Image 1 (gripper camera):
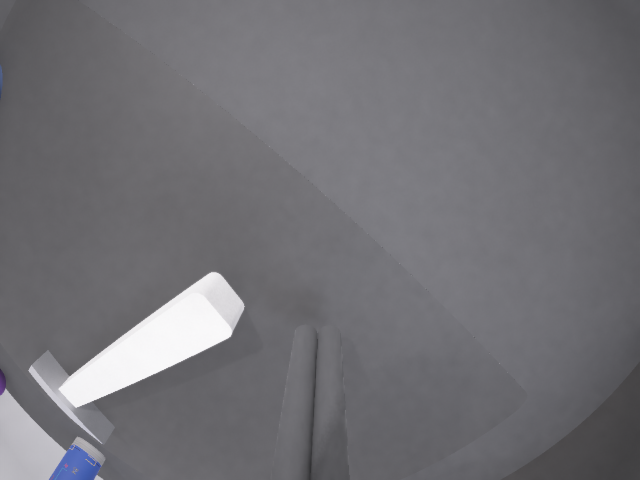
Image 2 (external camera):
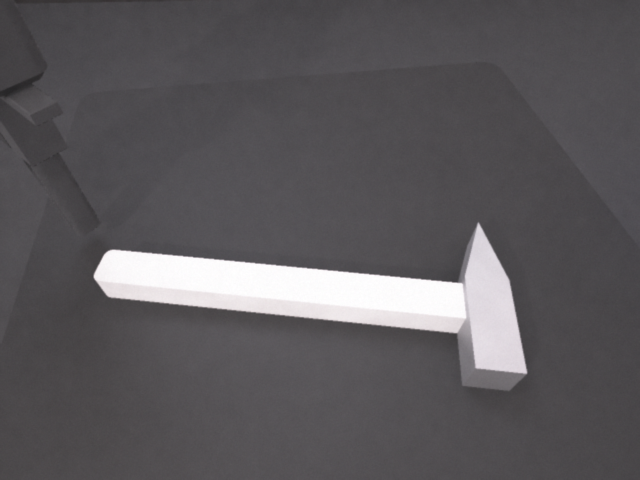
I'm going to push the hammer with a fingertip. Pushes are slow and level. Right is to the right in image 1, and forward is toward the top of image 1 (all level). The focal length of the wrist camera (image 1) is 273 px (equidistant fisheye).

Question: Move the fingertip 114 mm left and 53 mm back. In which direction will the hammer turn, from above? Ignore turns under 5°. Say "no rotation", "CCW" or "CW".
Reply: no rotation

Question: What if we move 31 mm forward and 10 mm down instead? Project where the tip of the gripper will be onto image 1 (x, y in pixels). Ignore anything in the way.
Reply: (318, 254)

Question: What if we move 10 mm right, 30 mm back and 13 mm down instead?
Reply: (339, 371)

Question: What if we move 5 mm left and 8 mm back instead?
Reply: (304, 354)
